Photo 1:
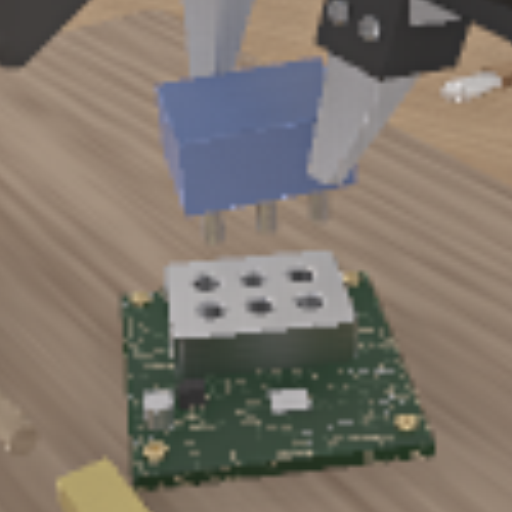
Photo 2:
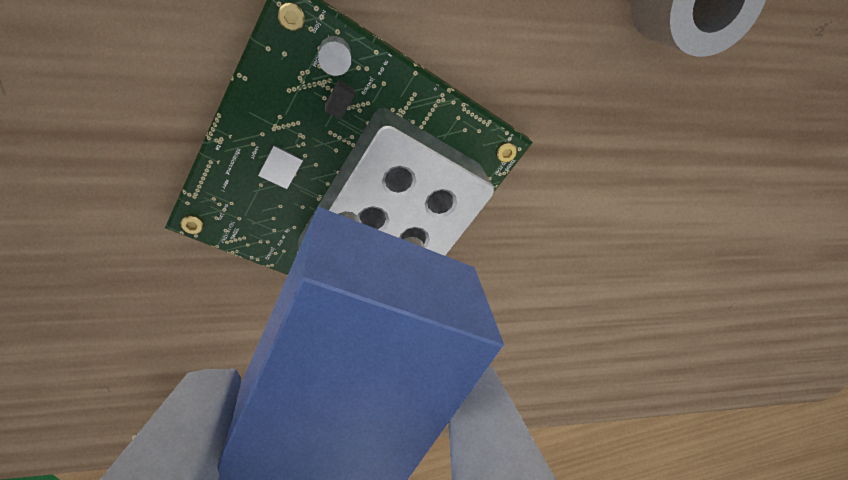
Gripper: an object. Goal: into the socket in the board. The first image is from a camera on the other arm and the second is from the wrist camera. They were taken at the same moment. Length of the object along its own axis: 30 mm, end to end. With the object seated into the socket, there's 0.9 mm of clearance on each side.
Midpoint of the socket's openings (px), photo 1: [257, 291]
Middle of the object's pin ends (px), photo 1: [260, 212]
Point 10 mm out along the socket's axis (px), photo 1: [256, 257]
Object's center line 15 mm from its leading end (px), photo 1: [256, 156]
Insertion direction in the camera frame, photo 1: [-0.01, 0.84, 0.54]
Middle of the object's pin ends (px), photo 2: [352, 290]
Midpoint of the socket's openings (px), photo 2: [393, 230]
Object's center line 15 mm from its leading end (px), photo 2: [350, 345]
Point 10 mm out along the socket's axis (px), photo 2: [398, 254]
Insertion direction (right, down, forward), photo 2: [-0.15, -0.55, 0.82]
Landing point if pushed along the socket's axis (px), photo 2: [348, 207]
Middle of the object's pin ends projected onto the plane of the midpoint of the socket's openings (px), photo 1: [262, 321]
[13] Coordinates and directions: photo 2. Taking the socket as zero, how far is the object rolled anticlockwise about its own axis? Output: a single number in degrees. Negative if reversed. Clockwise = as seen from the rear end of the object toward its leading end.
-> 6
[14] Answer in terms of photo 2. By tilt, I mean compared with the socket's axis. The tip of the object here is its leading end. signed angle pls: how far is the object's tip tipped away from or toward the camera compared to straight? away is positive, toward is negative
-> +5°
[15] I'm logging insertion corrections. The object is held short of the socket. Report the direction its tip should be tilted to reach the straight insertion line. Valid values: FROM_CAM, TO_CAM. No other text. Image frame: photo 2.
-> TO_CAM
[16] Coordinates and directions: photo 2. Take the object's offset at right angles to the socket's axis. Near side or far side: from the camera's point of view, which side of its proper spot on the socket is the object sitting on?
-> Near side
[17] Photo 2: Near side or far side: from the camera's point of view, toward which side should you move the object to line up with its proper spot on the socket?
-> Far side
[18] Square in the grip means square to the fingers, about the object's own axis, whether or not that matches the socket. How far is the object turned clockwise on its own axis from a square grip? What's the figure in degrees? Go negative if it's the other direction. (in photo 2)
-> 27
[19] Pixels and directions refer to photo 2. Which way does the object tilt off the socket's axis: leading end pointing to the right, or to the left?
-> Right
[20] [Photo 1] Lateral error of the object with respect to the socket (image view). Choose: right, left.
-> Right
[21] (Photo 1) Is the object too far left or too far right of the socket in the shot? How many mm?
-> Right, 1 mm
